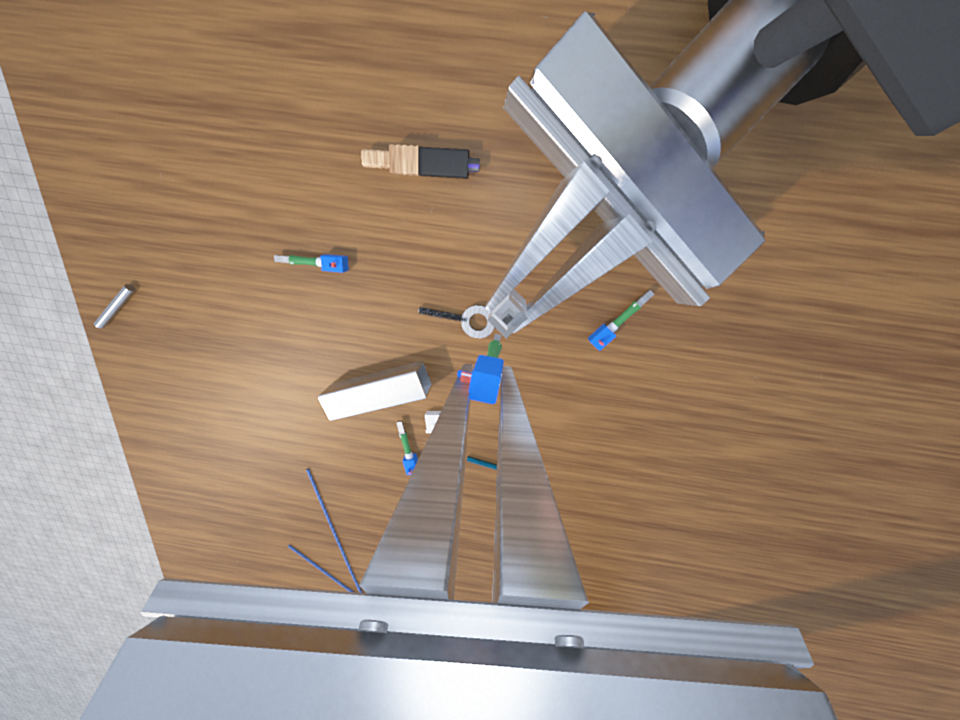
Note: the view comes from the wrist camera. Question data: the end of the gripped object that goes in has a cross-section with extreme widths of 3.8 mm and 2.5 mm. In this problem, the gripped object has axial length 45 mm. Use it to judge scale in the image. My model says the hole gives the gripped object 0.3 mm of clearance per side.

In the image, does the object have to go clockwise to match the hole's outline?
Yes.
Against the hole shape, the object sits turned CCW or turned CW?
CCW
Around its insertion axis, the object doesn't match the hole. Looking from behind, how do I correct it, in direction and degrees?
Clockwise by 34°
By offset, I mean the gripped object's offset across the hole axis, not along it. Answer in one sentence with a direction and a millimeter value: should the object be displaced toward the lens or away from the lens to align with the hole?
It should be displaced 6.3 mm toward the lens.
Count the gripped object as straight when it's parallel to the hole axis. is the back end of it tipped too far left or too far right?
left
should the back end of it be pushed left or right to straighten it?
right
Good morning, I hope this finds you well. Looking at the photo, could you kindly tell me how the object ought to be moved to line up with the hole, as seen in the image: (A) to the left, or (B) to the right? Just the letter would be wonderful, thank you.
B
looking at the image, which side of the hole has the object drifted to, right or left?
left
